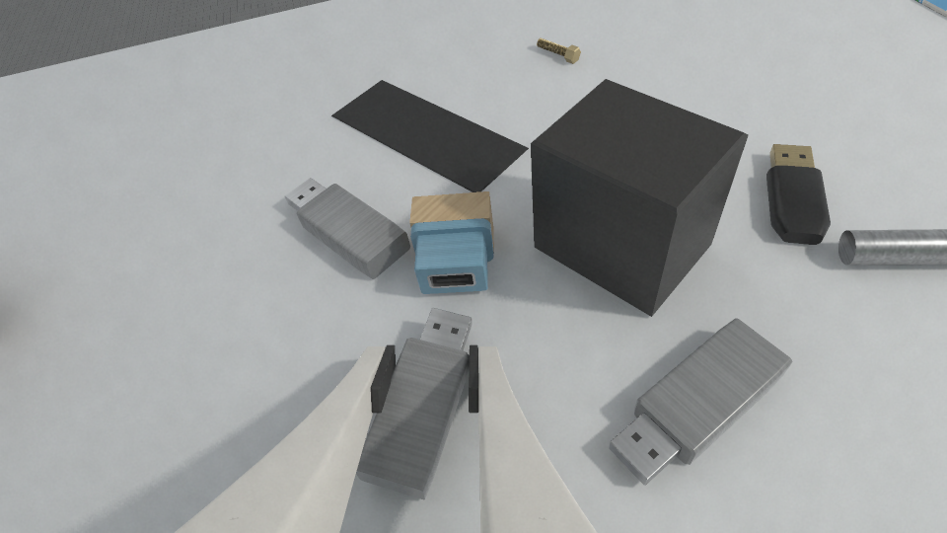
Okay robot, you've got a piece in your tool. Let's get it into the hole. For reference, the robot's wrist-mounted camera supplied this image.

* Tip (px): x=452, y=315
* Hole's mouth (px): x=451, y=280
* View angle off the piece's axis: 61°
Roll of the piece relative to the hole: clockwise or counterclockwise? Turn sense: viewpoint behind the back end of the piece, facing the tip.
Clockwise
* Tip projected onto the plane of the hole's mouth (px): x=453, y=283
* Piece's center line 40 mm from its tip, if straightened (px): x=447, y=452
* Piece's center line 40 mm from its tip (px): x=403, y=448
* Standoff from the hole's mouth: 11.6 mm
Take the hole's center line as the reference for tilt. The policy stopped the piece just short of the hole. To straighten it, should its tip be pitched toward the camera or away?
Its tip should be pitched away from the camera.
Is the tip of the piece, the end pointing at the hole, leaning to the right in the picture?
Yes
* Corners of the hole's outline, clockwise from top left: x=429, y=276, x=471, y=274, x=473, y=284, x=432, y=286
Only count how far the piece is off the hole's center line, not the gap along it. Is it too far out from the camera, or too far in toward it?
Too far out from the camera, 1.5 mm.
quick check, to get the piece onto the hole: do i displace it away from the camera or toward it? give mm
toward the camera, 1.5 mm
